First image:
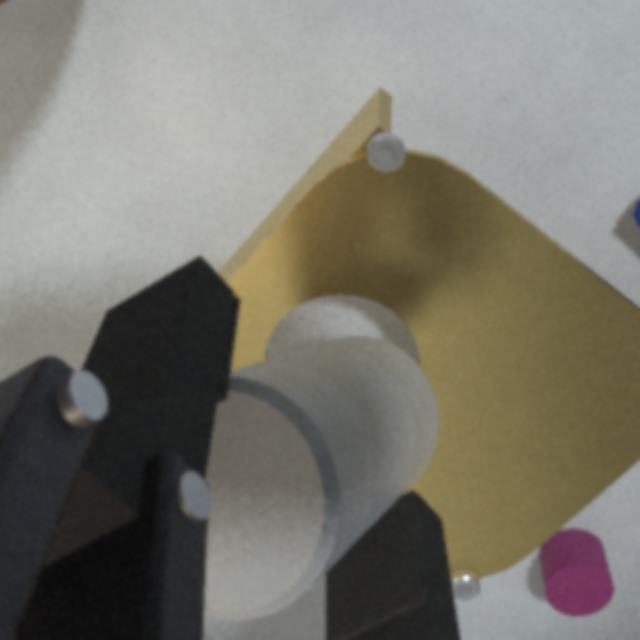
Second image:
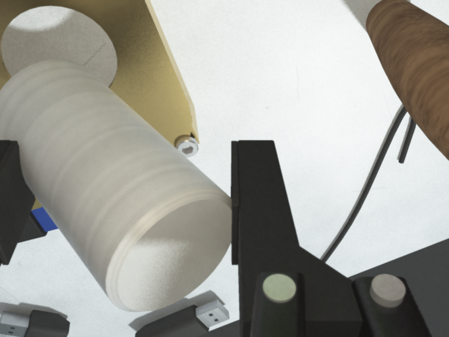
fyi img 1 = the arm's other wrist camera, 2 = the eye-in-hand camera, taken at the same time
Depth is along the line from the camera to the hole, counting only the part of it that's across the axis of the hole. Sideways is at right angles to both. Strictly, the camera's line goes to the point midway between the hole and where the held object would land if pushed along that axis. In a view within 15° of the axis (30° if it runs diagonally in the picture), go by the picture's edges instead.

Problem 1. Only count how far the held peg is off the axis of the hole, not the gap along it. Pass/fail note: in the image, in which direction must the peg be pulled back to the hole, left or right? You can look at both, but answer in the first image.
Left
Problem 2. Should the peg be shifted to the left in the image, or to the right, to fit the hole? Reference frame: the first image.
It should be shifted to the left.
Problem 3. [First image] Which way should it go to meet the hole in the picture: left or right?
Left
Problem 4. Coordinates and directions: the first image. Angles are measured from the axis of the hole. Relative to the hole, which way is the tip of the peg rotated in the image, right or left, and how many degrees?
Right, 17 degrees
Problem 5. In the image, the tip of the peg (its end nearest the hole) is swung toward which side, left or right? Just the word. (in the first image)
right
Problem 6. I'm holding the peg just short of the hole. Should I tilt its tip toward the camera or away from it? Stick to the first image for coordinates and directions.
Toward the camera.
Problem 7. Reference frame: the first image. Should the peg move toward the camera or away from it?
away
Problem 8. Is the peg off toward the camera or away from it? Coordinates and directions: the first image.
toward
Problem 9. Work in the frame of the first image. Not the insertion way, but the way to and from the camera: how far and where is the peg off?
1 mm too close to the camera
